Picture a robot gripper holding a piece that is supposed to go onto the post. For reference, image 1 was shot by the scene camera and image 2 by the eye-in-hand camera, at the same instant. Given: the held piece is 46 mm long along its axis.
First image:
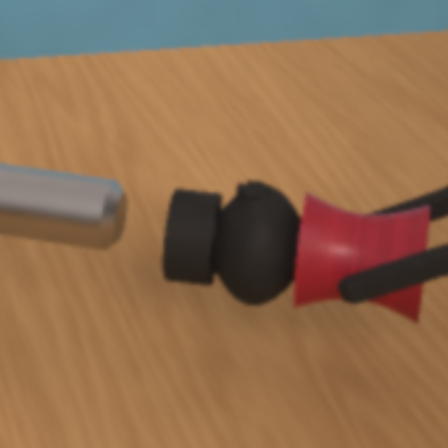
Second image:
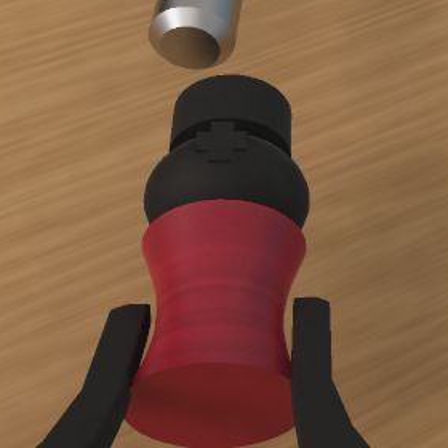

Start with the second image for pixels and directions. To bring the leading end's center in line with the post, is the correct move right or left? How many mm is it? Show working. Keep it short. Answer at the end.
Leading end at (233, 113), post at (189, 48)
Gap along the axis ≈ 7.7 mm
Pushed straight on, it lands at (239, 76)
Its miss has a component of 53.4 px right
Scale that way ≈ 6.76 px/mm
Offset = 53.4 / 6.76 = 7.9 mm
Final answer: left, 7.9 mm
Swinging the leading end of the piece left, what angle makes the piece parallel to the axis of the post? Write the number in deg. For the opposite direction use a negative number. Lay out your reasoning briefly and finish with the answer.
Leading end at (233, 113)
30 mm back along its center line: (222, 289)
If it were straight, that would be at (205, 289)
The difference has a component of 16.9 px right
At about 8.02 px/mm, that's 16.9 / 8.02 = 2.1 mm
Its rear end leans asin(2.1 / 30) = 4° that way, so its leading end points left
Final answer: -4
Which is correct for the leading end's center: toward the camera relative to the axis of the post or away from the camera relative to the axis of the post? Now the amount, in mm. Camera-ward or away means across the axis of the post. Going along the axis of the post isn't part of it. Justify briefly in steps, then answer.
The second image: leading end at (233, 113), post at (189, 48)
The first image: leading end at (170, 234), post at (121, 217)
Let g be the gap along the axis, d the offset away from the second image's camera, and s the offset to the right in the second image
s ≈ 7.9 mm
In the second image it looks 8.1 mm out along the axis: 0.71 g + 0.71 d - 0.03 s = 8.1
In the first image it looks 1.8 mm across the axis (down is positive): 0.96 d - 0.27 s = 1.8
Solving: g = 7.6 mm, d = 4.1 mm
Final answer: away, 4.1 mm
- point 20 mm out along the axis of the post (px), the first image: (230, 233)
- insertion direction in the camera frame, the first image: [-0.96, -0.13, 0.23]
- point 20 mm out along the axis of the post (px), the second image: (168, 151)
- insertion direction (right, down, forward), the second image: [-0.01, -0.70, 0.71]
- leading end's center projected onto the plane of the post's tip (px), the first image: (130, 228)
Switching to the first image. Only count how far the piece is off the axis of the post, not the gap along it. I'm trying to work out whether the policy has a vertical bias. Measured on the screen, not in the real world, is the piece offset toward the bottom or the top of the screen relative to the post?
Bottom
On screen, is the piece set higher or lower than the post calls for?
lower
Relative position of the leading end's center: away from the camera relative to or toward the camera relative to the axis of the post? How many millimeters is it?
away, 8.7 mm
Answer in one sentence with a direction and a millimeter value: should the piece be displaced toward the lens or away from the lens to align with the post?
It should be displaced 8.7 mm toward the lens.
